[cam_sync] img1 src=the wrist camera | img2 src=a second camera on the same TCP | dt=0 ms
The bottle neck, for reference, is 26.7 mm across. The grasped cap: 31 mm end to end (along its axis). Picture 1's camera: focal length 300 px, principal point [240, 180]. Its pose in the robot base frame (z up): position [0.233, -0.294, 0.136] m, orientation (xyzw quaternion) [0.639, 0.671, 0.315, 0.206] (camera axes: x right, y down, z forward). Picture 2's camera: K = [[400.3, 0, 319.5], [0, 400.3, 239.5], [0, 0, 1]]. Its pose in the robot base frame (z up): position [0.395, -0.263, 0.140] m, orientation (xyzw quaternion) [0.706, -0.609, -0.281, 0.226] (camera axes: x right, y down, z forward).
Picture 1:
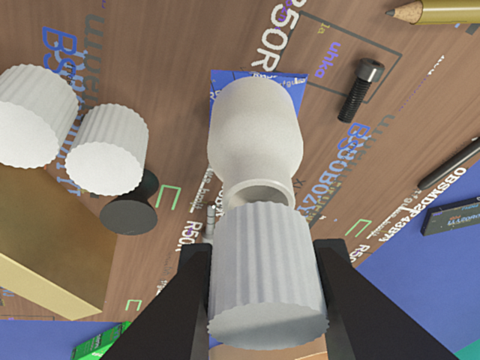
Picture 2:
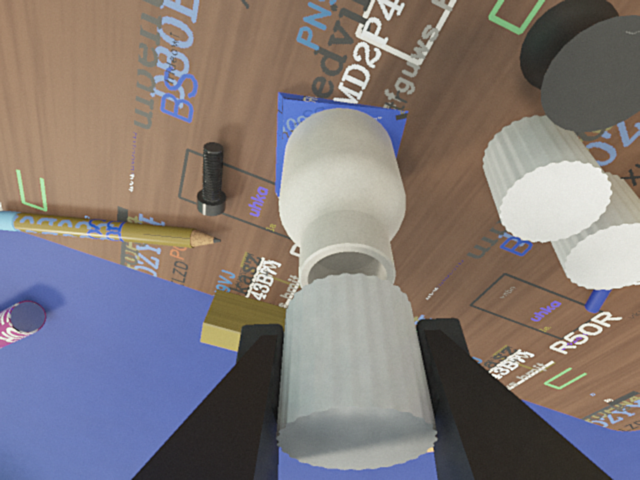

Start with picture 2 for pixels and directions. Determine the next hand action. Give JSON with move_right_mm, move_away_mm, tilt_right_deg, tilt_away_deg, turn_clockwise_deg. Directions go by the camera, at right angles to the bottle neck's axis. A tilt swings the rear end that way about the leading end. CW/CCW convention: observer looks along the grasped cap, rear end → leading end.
{"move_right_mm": 0.3, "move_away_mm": 0.0, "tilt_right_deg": 0, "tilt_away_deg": 0, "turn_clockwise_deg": 0}
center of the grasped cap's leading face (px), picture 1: [260, 233]
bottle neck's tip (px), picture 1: [258, 206]
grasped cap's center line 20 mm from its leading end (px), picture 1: [264, 290]
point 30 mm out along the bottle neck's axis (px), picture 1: [263, 283]
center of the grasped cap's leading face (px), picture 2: [348, 315]
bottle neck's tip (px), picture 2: [347, 279]
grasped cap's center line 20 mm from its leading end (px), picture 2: [353, 390]
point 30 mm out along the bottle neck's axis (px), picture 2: [354, 381]
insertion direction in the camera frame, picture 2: [0.00, -0.68, 0.74]
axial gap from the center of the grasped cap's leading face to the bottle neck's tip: 12.0 mm
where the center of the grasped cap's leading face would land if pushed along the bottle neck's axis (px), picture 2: [346, 279]
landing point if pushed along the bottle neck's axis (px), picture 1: [259, 206]
